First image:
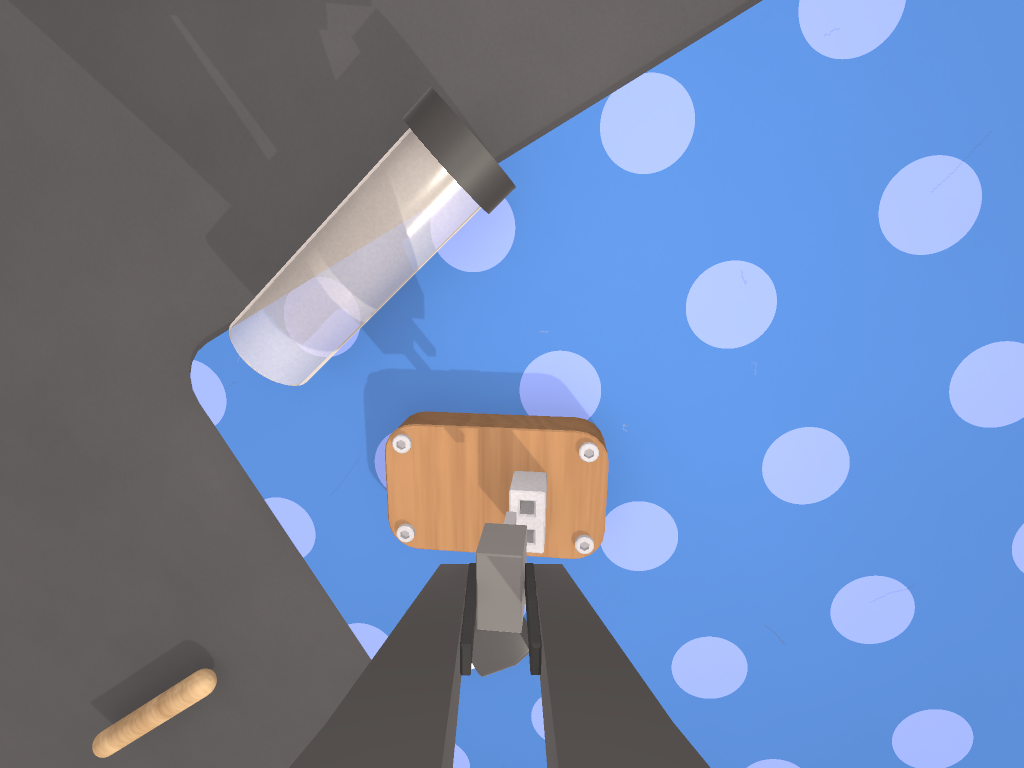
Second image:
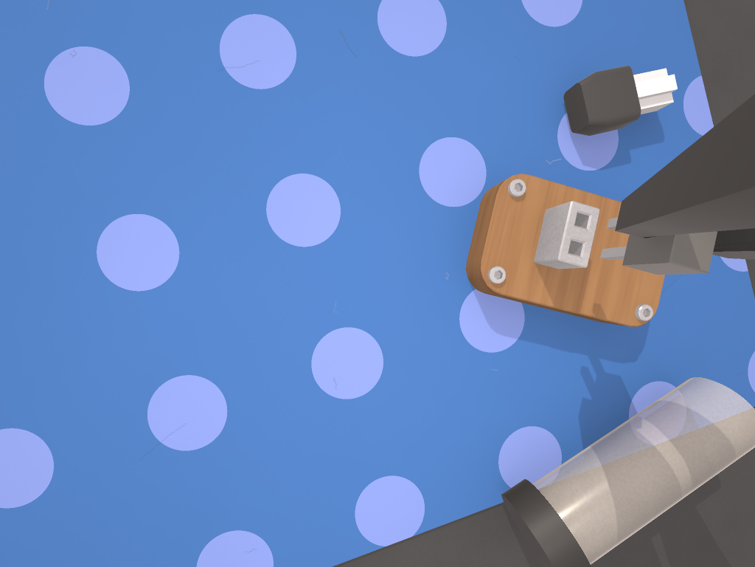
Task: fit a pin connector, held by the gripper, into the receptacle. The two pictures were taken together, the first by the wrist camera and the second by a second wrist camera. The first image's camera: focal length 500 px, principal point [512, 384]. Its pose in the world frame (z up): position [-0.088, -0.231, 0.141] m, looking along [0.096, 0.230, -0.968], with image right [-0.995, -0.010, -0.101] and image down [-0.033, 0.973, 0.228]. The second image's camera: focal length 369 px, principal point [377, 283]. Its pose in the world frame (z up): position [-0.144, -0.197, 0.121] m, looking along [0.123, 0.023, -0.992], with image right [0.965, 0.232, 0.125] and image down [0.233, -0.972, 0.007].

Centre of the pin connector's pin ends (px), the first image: [511, 531]
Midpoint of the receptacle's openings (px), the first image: [526, 522]
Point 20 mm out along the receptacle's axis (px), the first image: [519, 569]
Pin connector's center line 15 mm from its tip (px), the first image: [504, 568]
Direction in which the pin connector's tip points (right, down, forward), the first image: [0.10, -0.23, 0.97]
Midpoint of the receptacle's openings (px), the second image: [580, 234]
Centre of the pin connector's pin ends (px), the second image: [608, 239]
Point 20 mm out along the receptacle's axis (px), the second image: [639, 222]
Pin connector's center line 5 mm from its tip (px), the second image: [623, 237]
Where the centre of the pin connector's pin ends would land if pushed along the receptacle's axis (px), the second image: [588, 242]
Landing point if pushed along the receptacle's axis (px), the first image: [514, 516]
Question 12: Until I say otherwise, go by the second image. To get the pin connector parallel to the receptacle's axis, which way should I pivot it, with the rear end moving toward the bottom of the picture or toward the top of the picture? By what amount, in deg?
0 degrees
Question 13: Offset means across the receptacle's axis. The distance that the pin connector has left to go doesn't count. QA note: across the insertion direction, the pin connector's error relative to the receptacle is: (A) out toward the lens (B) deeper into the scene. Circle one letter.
B
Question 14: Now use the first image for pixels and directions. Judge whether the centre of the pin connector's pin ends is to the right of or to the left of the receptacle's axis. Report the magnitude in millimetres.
Left, 3.3 mm
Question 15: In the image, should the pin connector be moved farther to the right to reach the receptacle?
Yes
